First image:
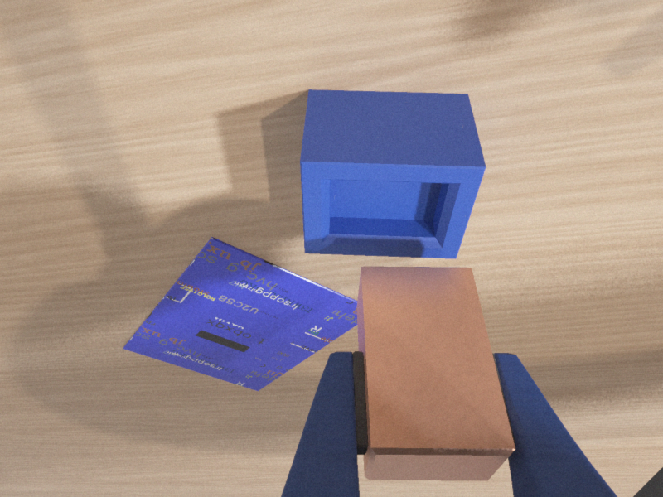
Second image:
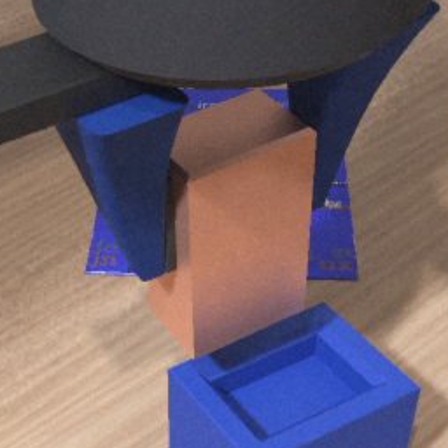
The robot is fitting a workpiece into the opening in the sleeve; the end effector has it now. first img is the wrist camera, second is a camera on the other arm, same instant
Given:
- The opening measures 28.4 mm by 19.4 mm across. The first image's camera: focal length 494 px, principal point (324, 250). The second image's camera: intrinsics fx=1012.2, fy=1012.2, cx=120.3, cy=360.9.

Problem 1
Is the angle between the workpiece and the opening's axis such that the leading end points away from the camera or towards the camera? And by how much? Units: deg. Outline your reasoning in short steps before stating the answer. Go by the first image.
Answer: Leading end at (410, 286)
30 mm back along its center line: (425, 396)
If it were straight, that would be at (419, 397)
The difference has a component of 0.3 px towards the camera
At about 1.89 px/mm, that's 0.3 / 1.89 = 0.2 mm
Its rear end leans asin(0.2 / 30) = 0° that way
Answer: 0°
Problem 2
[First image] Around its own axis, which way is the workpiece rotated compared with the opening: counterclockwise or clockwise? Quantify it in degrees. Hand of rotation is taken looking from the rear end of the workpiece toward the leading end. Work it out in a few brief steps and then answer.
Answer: Across its leading end, its midline runs from (362, 285) to (459, 286)
Matched to the opening, that would run from (362, 286) to (459, 286)
So it's rolled about 1° clockwise
Answer: 1° clockwise
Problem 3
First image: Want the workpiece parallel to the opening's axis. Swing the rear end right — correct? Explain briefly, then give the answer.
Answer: Leading end at (410, 286)
30 mm back along its center line: (425, 396)
If it were straight, that would be at (419, 397)
The difference has a component of 6.2 px right
At about 4.64 px/mm, that's 6.2 / 4.64 = 1.3 mm
Its rear end leans asin(1.3 / 30) = 2° that way, so its leading end points left
Answer: no
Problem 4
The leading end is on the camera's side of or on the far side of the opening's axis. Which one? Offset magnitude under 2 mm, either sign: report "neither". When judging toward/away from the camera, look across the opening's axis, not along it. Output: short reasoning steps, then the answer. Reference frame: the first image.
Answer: The first image: leading end at (410, 286), opening at (385, 215)
The second image: leading end at (226, 312), opening at (292, 377)
Let g be the gap along the axis, d the offset away from the first image's camera, and s the offset to the right in the first image
s ≈ 5.2 mm
In the first image it looks 18.4 mm out along the axis: 0.72 g + 0.69 d - 0.02 s = 18.4
In the second image it looks -14.9 mm across the axis (right is positive): -0.75 d - 0.66 s = -14.9
Solving: g = 11.0 mm, d = 15.3 mm
Answer: far side
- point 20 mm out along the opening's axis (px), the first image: (388, 280)
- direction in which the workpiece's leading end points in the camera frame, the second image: [0.08, 0.70, 0.71]
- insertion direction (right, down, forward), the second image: [0.05, 0.72, 0.69]
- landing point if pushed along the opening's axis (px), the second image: (225, 350)
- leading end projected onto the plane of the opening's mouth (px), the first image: (408, 253)
